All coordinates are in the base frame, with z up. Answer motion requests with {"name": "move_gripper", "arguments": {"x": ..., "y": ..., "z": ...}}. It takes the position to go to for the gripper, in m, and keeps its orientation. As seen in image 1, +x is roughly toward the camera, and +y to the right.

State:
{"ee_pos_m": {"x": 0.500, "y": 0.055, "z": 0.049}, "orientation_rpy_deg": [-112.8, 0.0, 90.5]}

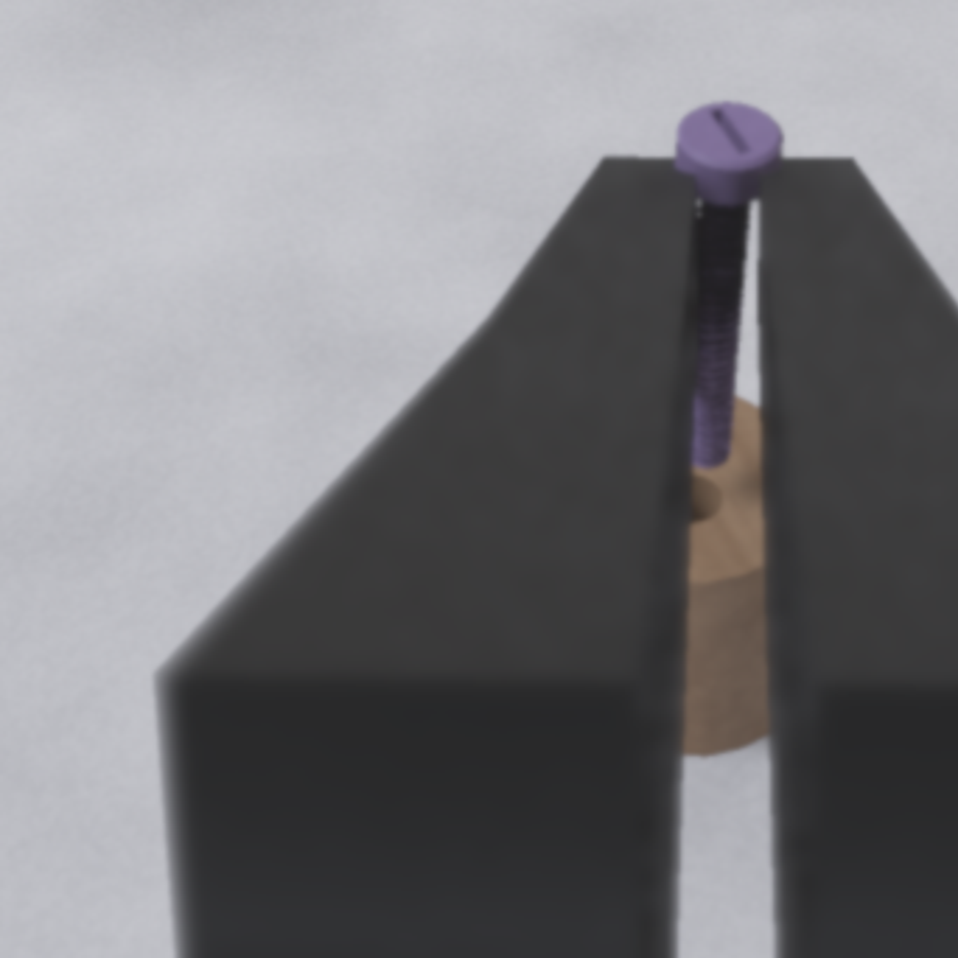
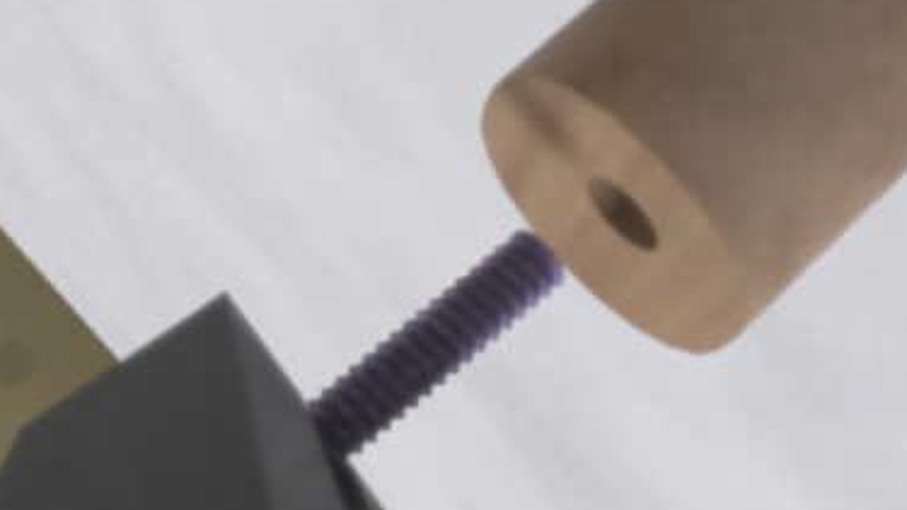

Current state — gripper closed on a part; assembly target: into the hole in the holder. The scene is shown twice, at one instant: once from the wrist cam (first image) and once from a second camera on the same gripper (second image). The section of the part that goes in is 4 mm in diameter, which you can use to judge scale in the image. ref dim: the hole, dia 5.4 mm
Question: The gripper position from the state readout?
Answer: {"x": 0.500, "y": 0.055, "z": 0.049}
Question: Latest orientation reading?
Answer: [-112.8, 0.0, 90.5]
